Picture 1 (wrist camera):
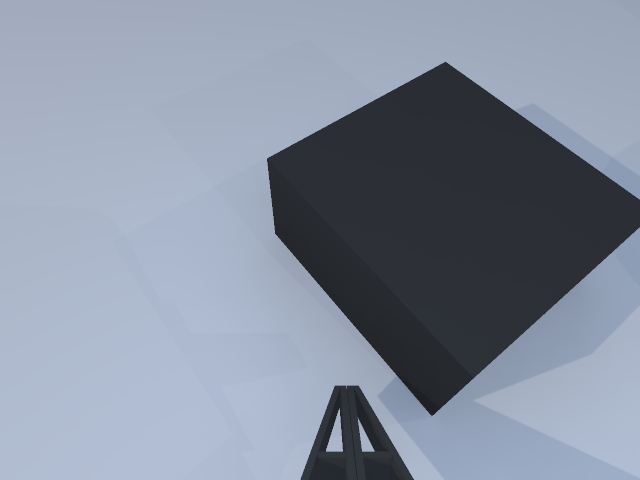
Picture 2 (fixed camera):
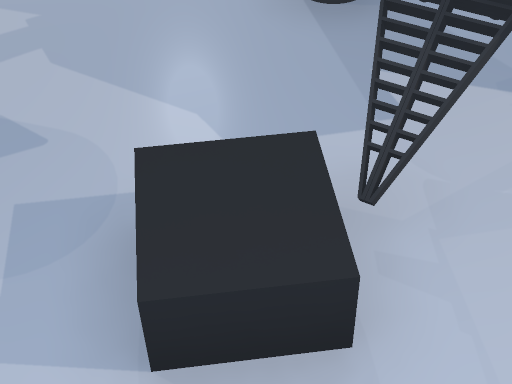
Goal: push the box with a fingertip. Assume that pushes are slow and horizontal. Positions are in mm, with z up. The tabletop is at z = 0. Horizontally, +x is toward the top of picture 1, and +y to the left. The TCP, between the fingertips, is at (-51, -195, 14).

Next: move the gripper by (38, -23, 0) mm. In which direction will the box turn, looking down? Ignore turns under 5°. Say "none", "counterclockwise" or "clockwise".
none

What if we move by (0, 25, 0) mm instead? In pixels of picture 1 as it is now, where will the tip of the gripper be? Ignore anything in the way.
(251, 394)

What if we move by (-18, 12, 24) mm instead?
(297, 457)

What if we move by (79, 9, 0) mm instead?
(313, 169)

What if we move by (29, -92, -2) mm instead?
(639, 300)
